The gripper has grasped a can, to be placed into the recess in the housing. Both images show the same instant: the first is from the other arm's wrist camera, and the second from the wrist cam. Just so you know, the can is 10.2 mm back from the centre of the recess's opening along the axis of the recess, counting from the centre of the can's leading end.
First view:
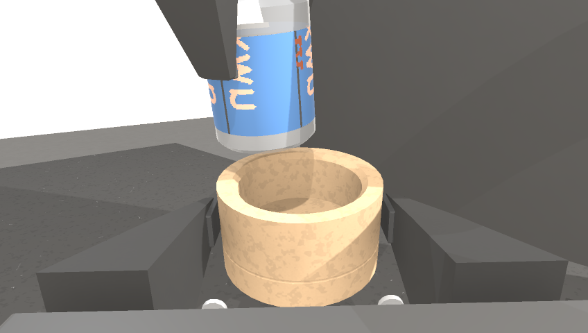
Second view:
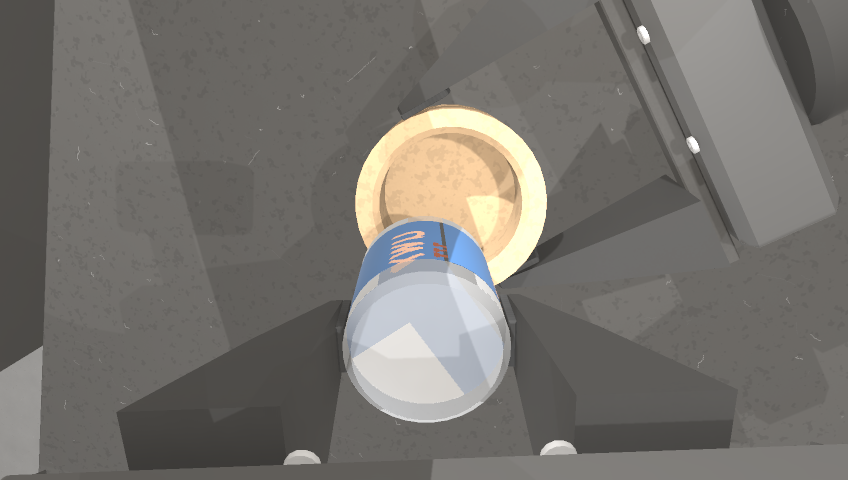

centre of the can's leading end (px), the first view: x=266, y=136
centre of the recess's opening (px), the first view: x=299, y=178
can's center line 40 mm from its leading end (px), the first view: x=255, y=25
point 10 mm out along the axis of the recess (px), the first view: x=299, y=152
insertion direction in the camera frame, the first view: [0.02, 0.91, 0.42]
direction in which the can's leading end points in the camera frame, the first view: [0.07, 0.90, 0.43]
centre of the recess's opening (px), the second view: x=450, y=206
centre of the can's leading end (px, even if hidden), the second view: x=424, y=274
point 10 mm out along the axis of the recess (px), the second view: x=451, y=213
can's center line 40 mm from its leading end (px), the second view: x=426, y=336
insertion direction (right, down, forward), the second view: [0.02, -0.26, 0.96]
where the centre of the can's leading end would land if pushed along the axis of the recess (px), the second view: x=425, y=263
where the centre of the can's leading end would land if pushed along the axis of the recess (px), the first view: x=268, y=160
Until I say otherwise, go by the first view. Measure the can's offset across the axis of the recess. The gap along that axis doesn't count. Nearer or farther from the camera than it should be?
farther
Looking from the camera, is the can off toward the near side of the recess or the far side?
Far side
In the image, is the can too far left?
Yes
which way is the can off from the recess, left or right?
left
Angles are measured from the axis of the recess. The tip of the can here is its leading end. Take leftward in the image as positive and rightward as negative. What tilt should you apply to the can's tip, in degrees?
3°
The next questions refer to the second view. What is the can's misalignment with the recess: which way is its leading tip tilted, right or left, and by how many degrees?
Left, 2 degrees
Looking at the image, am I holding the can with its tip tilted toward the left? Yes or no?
Yes
